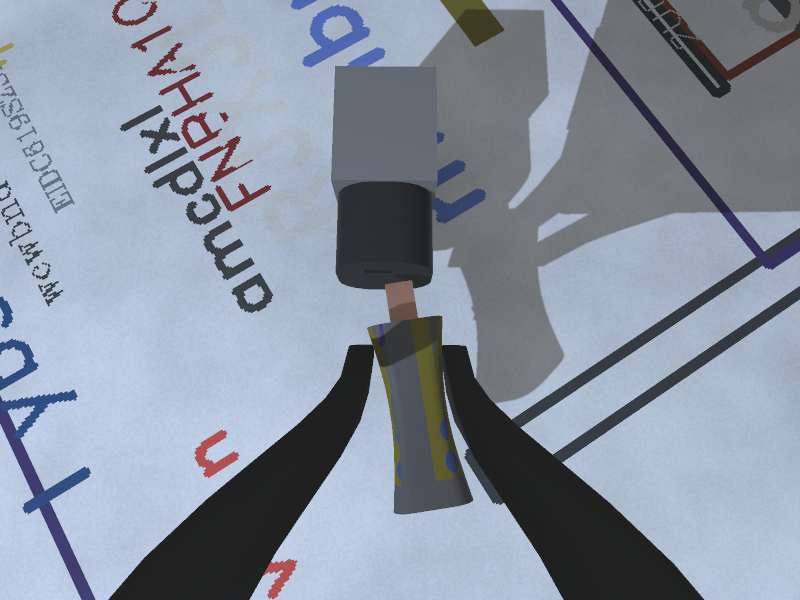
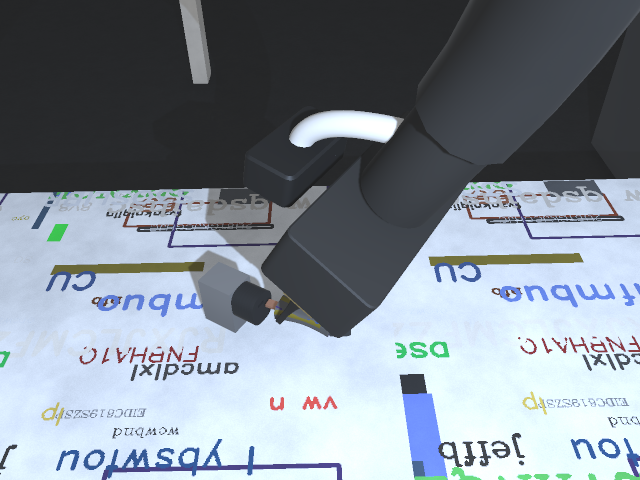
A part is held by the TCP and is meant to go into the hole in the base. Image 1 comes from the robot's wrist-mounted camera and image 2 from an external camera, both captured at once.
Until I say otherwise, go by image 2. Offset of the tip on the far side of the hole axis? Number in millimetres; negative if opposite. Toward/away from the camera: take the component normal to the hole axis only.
4.2
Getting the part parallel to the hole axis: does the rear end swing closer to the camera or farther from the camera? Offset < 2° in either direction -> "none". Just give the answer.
Closer
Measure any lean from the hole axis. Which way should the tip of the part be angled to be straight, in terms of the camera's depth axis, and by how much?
Away from the camera, 8°
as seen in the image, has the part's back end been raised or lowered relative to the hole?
it's been raised.
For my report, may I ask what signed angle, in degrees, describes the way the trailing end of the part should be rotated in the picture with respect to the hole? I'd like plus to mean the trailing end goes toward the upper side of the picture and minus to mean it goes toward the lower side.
-6°
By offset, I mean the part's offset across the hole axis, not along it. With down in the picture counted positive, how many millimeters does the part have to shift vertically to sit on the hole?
3.0 mm
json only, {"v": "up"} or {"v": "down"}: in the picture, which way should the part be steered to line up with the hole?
{"v": "down"}
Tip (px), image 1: (398, 283)
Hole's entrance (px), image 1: (378, 271)
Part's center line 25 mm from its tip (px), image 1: (414, 384)
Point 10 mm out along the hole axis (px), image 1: (377, 311)
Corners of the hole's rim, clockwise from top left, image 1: (363, 270), (392, 270), (392, 272), (364, 272)
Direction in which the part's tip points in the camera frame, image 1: [-0.15, -0.98, 0.16]
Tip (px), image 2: (267, 302)
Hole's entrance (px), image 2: (260, 304)
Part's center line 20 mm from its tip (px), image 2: (291, 310)
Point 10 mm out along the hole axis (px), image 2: (271, 309)
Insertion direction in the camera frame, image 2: [-0.85, -0.33, 0.41]
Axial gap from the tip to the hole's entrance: 2.5 mm
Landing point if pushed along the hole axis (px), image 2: (264, 301)
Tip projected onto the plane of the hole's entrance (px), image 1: (398, 273)
